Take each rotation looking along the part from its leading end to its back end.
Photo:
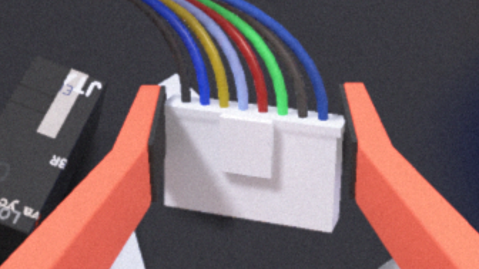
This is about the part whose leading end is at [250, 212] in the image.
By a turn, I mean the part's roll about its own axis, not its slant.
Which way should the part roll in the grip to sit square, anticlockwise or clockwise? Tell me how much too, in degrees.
18° clockwise

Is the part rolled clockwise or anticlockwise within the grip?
anticlockwise
